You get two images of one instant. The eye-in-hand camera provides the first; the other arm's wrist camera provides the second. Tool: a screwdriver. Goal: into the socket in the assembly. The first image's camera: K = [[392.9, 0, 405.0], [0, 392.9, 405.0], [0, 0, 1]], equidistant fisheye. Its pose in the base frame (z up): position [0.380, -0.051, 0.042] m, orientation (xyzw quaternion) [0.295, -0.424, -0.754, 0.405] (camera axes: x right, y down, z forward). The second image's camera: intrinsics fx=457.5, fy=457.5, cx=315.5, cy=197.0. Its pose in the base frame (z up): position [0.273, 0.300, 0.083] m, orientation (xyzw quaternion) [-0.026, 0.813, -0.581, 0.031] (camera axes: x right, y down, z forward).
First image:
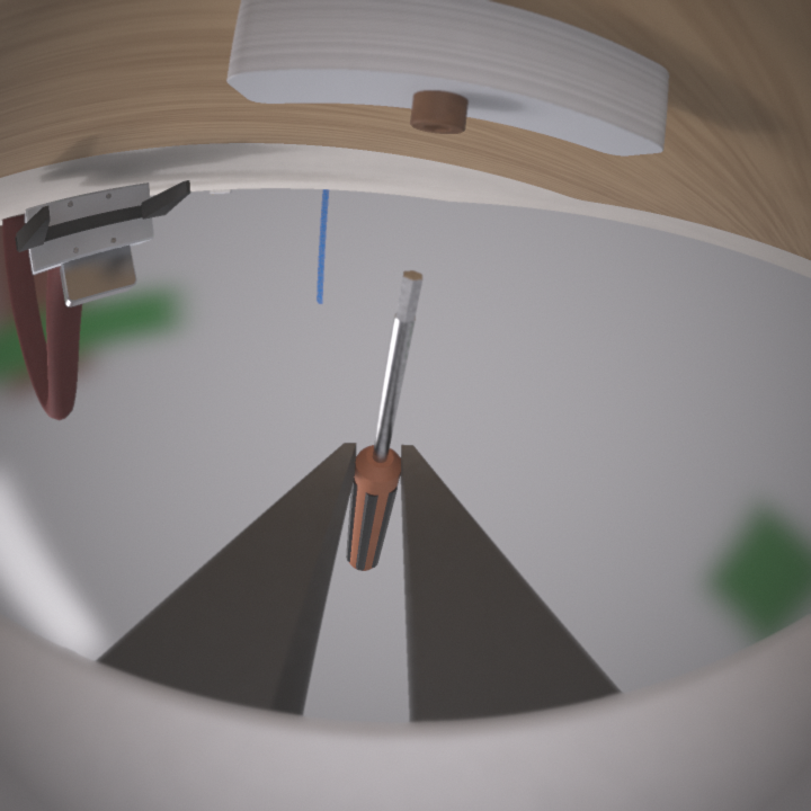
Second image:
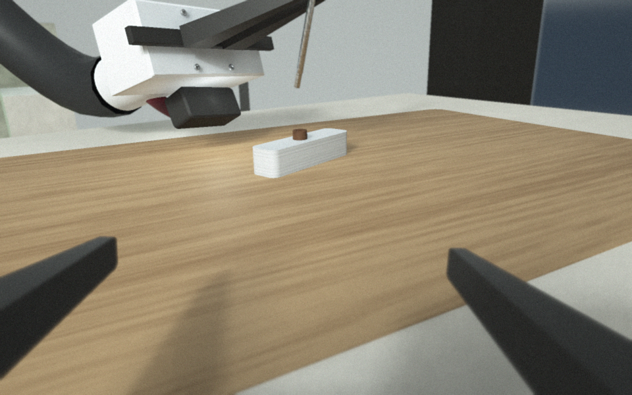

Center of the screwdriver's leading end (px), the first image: (413, 274)
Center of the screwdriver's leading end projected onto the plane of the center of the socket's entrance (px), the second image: (298, 130)
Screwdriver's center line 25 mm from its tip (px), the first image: (395, 371)
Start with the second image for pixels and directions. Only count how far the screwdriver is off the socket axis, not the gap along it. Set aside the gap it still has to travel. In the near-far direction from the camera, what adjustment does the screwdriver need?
Move it farther from the camera.
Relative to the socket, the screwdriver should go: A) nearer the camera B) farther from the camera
B
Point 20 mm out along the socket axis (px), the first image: (425, 228)
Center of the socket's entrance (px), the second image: (299, 130)
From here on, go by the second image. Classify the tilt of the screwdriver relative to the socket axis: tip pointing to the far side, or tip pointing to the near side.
Far side
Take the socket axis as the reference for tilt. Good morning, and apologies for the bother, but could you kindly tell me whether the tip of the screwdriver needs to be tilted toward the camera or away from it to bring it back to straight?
Toward
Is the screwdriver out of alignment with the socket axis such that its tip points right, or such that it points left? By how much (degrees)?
11 deg left
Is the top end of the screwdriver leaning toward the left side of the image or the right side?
Right side
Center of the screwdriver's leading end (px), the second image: (296, 87)
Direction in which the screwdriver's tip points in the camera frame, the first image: [0.15, -0.70, -0.70]
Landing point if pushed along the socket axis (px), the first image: (429, 127)
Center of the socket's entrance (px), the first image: (437, 128)
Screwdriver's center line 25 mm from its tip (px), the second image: (303, 50)
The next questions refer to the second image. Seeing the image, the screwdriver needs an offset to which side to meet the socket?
The right
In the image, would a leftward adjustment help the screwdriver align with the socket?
No
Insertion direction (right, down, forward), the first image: [0.10, -0.88, -0.47]
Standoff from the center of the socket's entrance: 29.3 mm
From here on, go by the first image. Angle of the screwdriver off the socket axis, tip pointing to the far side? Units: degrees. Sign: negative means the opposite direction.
-17
